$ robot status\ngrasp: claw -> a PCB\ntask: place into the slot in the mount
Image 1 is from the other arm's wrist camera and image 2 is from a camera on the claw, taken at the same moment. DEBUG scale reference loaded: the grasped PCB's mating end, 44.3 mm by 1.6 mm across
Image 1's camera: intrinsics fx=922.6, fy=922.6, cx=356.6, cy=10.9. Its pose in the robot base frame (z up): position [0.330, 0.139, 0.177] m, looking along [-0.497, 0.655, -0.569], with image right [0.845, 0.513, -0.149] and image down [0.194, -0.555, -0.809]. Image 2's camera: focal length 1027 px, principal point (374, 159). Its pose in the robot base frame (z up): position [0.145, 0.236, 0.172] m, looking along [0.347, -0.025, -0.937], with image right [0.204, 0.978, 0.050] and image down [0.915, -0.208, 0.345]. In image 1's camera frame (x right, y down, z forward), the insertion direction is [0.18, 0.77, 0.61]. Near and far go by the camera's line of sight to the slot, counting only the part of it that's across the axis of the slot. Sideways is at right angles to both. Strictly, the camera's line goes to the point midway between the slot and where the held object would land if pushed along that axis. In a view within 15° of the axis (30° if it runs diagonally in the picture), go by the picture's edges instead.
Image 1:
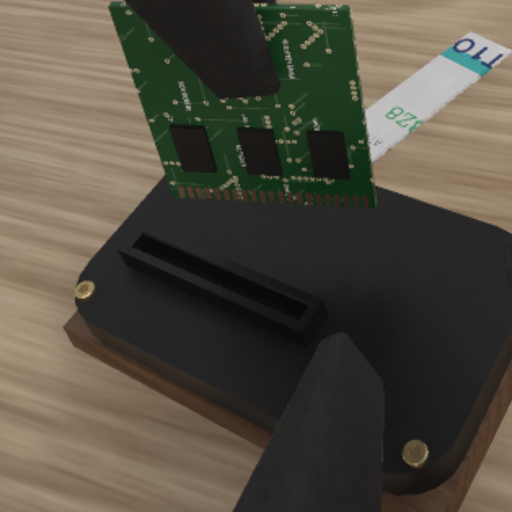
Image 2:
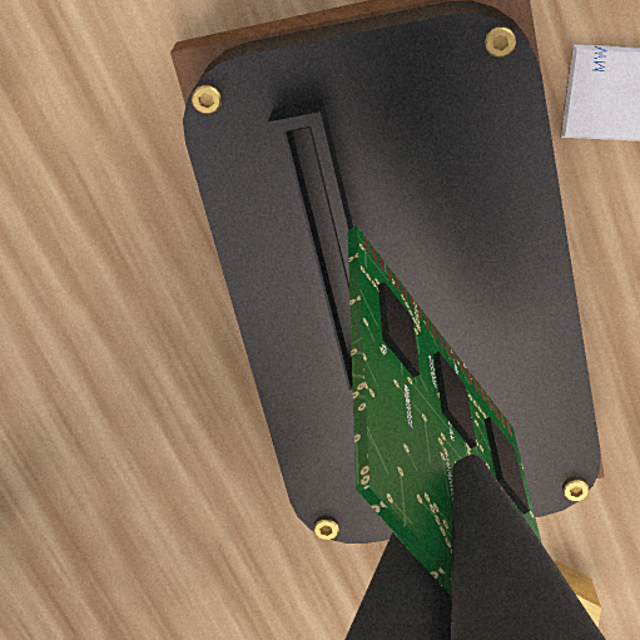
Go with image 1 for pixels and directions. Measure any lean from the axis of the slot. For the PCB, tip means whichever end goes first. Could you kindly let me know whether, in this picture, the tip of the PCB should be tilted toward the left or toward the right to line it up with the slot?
The tip should be tilted toward the right.
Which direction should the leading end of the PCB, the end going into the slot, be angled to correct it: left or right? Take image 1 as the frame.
right
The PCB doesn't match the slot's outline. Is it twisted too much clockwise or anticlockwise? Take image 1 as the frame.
anticlockwise
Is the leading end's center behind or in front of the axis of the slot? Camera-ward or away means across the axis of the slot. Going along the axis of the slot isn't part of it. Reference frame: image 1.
behind
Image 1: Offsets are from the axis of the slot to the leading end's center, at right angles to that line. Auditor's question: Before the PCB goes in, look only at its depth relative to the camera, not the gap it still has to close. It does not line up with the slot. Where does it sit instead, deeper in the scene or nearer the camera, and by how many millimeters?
Deeper in the scene, 2 mm
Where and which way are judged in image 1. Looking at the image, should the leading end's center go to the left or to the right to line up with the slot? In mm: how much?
left, 17 mm
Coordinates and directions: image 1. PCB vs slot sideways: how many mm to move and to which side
17 mm, left
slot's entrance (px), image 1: (214, 273)
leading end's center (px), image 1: (273, 200)
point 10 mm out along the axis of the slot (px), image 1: (201, 244)
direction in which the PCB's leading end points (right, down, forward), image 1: [0.10, 0.78, 0.62]
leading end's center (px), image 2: (434, 333)
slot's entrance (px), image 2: (330, 264)
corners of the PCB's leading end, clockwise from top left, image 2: (348, 232), (358, 226), (511, 425), (503, 429)
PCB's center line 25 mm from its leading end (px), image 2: (452, 443)
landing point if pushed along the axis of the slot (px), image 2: (432, 297)
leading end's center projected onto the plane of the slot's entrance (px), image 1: (286, 233)
